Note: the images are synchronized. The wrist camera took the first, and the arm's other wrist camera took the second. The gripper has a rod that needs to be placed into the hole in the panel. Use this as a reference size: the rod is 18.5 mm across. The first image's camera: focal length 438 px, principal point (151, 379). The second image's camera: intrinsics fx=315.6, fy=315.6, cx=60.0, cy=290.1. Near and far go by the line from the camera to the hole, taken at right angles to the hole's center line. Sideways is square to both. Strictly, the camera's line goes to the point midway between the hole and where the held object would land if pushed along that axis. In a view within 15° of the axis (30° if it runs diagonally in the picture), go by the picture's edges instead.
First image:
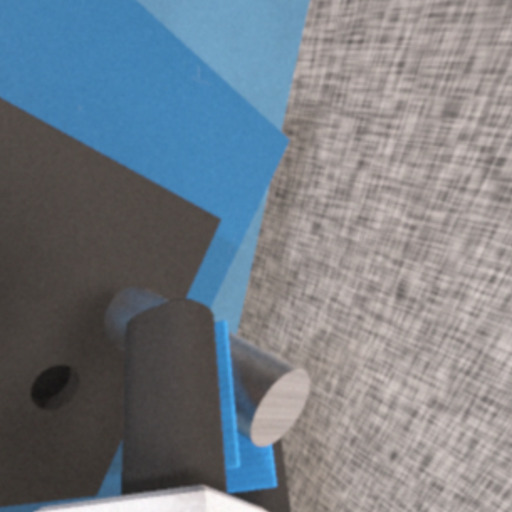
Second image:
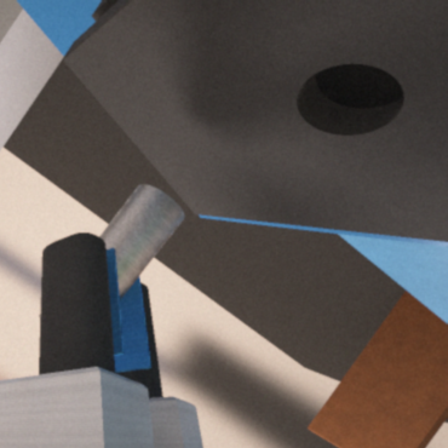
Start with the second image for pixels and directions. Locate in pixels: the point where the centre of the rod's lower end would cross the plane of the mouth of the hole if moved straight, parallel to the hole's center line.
(206, 135)
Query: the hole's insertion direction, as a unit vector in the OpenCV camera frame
[0.57, -0.82, -0.02]
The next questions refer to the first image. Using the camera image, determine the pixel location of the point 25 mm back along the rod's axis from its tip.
(188, 352)
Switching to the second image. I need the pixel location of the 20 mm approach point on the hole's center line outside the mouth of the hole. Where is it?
(291, 180)
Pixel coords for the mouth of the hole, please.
(344, 103)
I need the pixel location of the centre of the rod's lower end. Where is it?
(160, 203)
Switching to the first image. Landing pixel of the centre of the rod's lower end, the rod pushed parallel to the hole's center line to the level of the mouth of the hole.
(87, 285)
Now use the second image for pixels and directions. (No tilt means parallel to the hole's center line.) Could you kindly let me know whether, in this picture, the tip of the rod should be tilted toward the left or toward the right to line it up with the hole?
The tip should be tilted toward the left.
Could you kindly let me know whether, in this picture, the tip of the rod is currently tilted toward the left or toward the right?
The tip is tilted toward the right.
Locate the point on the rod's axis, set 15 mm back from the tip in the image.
(132, 239)
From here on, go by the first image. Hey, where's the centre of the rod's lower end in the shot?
(131, 317)
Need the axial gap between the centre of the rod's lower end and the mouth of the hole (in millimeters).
26.7
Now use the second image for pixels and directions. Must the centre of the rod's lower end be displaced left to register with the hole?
No
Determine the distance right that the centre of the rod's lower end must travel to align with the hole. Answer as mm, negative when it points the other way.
24.2
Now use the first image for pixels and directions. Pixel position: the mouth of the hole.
(55, 388)
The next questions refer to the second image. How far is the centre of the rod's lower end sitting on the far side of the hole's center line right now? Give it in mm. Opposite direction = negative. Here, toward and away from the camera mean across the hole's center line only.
30.9
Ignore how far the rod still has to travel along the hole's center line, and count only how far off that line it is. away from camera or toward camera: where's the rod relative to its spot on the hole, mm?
away from camera, 30.9 mm
